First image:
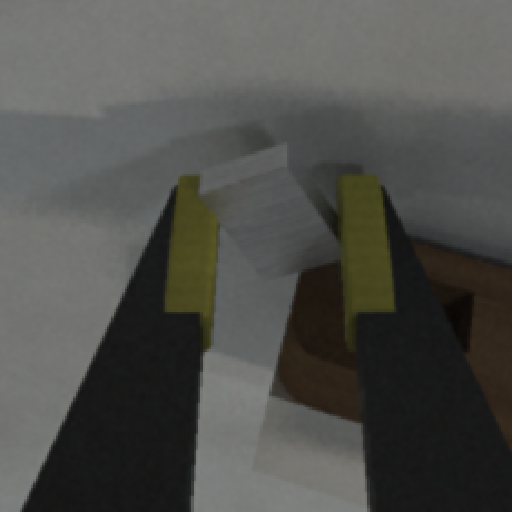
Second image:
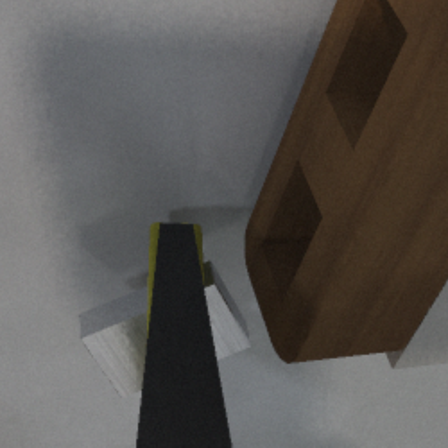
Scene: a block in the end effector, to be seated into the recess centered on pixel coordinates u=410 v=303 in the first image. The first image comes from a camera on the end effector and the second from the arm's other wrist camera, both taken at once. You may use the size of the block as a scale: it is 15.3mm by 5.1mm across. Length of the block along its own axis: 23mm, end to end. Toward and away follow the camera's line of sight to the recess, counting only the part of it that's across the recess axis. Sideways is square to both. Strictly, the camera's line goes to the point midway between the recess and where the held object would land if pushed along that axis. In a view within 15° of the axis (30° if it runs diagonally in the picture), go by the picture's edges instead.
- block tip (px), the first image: (307, 257)
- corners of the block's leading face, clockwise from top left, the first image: (266, 256), (348, 231), (349, 258), (265, 282)
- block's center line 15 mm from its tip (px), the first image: (266, 200)
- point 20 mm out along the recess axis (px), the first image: (434, 243)
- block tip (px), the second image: (231, 303)
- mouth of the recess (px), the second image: (289, 232)
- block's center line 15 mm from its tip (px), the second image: (145, 338)
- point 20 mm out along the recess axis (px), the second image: (161, 241)
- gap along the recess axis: 4.5 mm
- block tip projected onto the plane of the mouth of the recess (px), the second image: (257, 300)
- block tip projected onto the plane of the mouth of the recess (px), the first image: (304, 270)
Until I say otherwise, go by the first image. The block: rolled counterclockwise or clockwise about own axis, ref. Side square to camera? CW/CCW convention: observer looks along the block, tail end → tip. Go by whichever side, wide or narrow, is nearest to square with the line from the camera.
clockwise
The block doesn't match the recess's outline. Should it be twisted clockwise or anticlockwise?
clockwise
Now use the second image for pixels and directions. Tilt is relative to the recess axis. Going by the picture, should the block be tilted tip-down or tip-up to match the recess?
tip-down
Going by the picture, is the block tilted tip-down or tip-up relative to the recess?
tip-up
